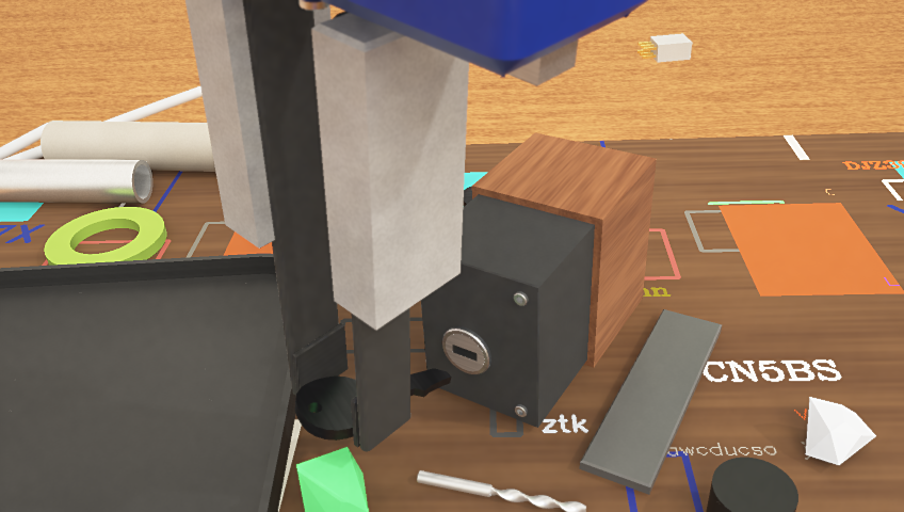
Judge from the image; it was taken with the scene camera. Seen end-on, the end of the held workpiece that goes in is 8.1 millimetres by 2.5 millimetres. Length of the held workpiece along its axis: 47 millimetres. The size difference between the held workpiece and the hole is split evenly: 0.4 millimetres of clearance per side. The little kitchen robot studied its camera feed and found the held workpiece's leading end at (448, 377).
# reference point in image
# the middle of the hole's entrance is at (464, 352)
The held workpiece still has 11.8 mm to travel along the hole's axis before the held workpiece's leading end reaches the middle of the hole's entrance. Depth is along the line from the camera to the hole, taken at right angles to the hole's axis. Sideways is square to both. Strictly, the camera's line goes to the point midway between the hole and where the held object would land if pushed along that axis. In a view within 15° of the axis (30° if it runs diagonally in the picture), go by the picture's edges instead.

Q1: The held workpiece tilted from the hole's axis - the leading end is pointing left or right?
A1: Right
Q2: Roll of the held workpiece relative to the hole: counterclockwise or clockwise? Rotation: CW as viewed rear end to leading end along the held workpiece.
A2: Clockwise
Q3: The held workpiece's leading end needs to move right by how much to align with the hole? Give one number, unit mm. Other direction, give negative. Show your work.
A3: Leading end at (448, 377), hole at (464, 352)
Gap along the axis ≈ 11.8 mm
Pushed straight in, it lands at (469, 354)
Its miss has a component of 4.7 px right
Scale that way ≈ 3.26 px/mm
Offset = 4.7 / 3.26 = 1.4 mm
So: -1.4
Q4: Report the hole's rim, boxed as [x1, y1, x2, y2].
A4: [452, 344, 477, 361]
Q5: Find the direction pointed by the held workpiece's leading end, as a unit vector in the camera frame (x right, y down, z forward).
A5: [0.85, -0.14, 0.51]
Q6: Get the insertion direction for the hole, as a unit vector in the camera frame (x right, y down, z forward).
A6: [0.53, -0.49, 0.69]
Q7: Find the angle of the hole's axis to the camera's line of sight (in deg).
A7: 51°
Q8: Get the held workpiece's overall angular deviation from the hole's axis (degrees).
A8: 29°
